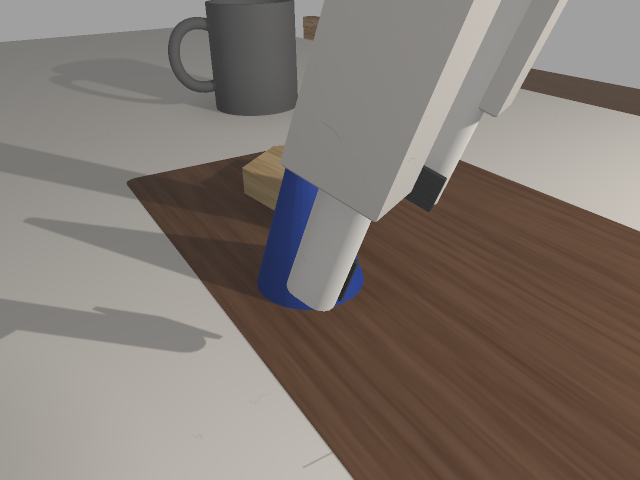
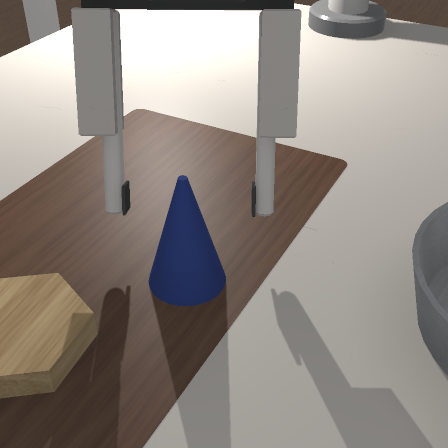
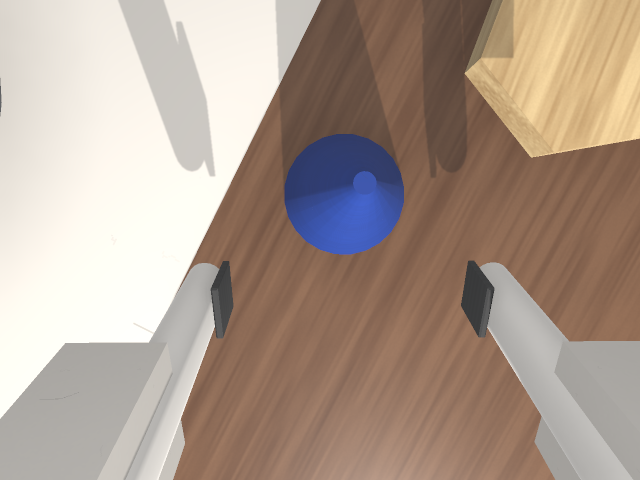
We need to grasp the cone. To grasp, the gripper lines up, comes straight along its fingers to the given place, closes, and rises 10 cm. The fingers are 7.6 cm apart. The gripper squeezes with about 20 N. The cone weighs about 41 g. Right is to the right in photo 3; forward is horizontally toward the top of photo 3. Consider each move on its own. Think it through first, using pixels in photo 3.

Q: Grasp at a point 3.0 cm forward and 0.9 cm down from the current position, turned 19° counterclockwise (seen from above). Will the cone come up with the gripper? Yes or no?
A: Open fingertips: (242, 228) and (452, 157)
Their height above the table: 1.9 cm
Way in: clear.
The fingers overlap it by 4.0 cm from their tips.
Width at the pads: 3.4 cm
Once gripped, the pads press on it about 15° from head-on.
Weight: about 41 g
Center of mass: (347, 192)
The pads can hold that.
Answer: Yes

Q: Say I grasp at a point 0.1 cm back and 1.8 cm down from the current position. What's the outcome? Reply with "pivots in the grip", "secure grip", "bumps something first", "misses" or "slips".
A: Open fingertips: (240, 276) and (445, 276)
Their height above the table: 1.0 cm
Way in: clear.
Between the pads: nothing. They close 0.4 cm to the side of it.
Answer: misses

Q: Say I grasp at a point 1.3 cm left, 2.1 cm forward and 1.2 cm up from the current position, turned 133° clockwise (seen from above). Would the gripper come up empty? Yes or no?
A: Open fingertips: (221, 314) and (395, 126)
Their height above the table: 4.0 cm
Way in: clear.
The fingers overlap it by 2.5 cm from their tips.
Width at the pads: 2.2 cm
Once gripped, the pads press on it about 15° from head-on.
Weight: about 41 g
Center of mass: (347, 192)
The pads can hold that.
Answer: No

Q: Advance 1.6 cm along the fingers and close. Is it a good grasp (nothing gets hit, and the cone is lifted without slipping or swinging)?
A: Open fingertips: (239, 261) and (449, 261)
Their height above the table: 1.3 cm
Way in: clear.
The fingers overlap it by 0.4 cm from their tips.
They meet a corner or a slope.
That's too steep for friction to hold.
Answer: No.

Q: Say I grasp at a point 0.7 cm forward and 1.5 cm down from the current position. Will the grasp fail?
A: Open fingertips: (240, 256) and (450, 255)
Their height above the table: 1.3 cm
Way in: clear.
The fingers overlap it by 0.7 cm from their tips.
They only catch its edge, so the first finger pushes it aside.
Answer: Yes
